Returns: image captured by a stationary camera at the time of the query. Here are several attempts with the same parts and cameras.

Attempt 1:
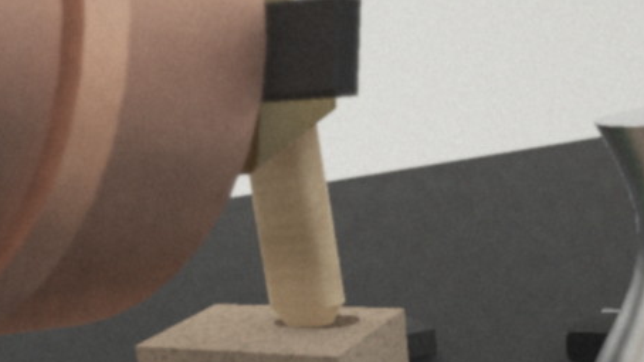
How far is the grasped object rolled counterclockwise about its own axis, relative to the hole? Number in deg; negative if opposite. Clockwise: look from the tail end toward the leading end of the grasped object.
-6

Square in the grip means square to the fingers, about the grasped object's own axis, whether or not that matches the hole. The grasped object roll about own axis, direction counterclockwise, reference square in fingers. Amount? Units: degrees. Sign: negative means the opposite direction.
0
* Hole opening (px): (316, 320)
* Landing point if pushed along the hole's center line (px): (310, 326)
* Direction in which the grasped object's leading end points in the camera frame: [0.19, 0.97, 0.16]

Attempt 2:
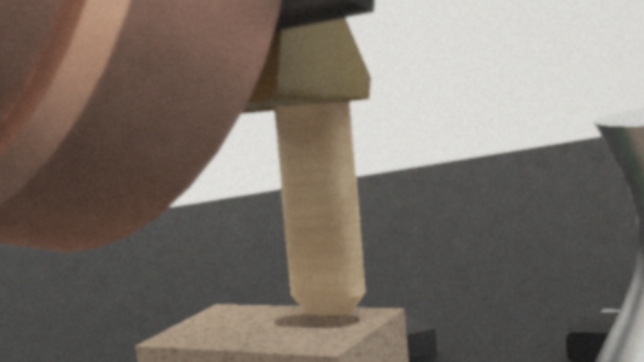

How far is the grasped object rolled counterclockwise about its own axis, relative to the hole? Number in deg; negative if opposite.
-1

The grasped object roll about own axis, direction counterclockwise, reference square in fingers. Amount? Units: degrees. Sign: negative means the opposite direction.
8
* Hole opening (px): (316, 320)
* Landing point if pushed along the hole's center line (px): (329, 313)
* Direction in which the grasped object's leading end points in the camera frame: [0.13, 0.97, 0.20]

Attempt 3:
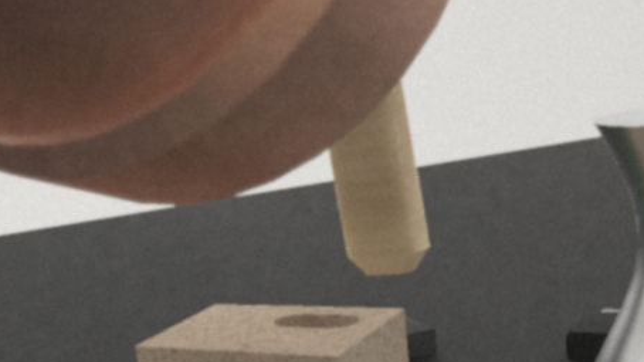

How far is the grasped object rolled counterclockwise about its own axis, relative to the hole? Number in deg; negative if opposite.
1

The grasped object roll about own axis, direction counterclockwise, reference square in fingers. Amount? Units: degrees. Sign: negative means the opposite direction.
-2
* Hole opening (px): (316, 320)
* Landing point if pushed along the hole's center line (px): (395, 321)
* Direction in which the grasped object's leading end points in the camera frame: [0.23, 0.95, 0.22]

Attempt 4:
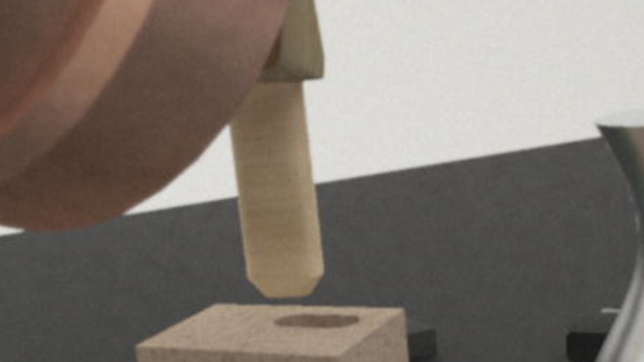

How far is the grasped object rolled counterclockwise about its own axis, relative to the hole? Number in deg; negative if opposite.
8

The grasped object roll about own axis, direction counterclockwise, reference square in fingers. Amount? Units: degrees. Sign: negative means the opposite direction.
8
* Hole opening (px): (316, 320)
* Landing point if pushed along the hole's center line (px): (290, 319)
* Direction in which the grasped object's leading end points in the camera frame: [0.16, 0.96, 0.25]

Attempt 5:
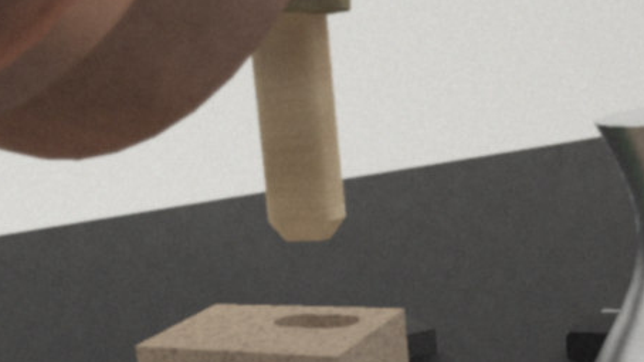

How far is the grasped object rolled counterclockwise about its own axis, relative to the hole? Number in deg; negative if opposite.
0
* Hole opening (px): (316, 320)
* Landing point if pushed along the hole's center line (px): (316, 320)
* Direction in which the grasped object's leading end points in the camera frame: [0.14, 0.97, 0.22]

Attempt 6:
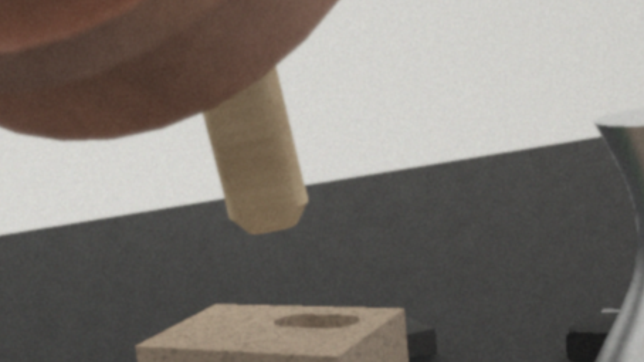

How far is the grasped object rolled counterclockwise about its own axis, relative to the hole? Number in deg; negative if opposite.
17
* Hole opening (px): (316, 320)
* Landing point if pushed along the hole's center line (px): (283, 328)
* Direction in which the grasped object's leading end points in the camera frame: [0.29, 0.91, 0.29]

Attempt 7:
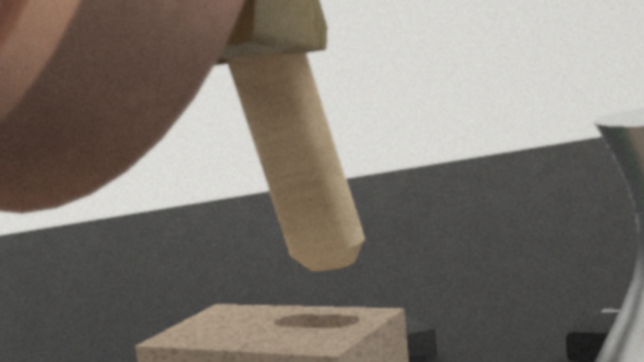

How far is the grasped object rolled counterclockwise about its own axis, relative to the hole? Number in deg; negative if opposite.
-4

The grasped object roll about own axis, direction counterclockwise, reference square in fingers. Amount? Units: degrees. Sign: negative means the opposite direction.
1
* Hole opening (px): (316, 320)
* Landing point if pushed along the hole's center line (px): (337, 320)
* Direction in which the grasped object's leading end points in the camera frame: [0.35, 0.90, 0.25]
